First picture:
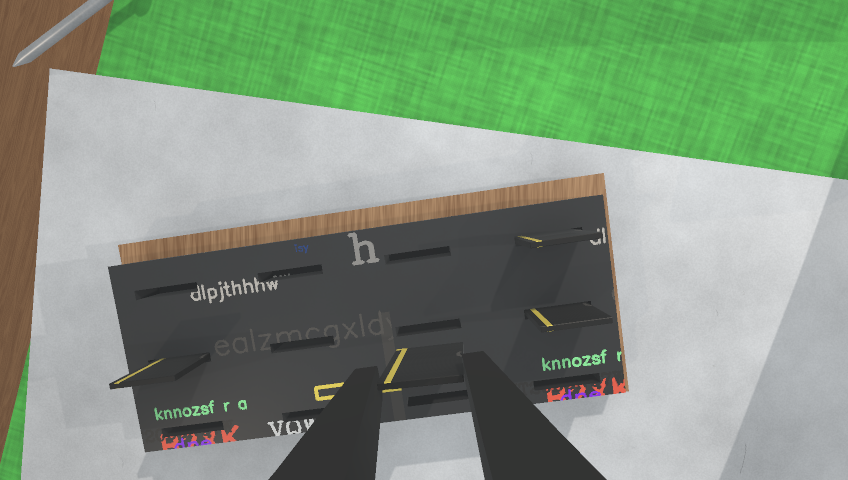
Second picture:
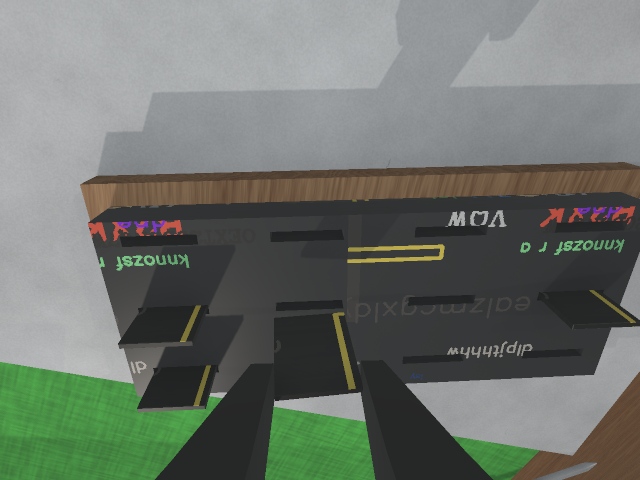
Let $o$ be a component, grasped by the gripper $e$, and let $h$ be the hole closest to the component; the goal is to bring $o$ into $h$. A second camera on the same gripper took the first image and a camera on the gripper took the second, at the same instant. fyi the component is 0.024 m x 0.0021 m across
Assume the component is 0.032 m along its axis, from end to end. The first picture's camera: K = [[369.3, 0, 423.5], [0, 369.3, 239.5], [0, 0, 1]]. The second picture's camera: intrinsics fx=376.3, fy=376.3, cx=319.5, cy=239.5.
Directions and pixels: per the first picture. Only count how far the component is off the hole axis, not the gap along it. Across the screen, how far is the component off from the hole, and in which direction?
1.0 mm to the right
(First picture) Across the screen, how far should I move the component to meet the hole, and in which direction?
1.0 mm to the left
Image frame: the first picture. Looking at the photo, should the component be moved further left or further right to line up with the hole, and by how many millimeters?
Further left, 1.0 mm
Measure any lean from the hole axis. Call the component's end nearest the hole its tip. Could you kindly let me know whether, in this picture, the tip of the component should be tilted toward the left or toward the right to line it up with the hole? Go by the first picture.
The tip should be tilted toward the left.
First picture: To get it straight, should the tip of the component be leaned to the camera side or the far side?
Lean it 3° to the camera side.
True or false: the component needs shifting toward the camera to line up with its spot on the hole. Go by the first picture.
True
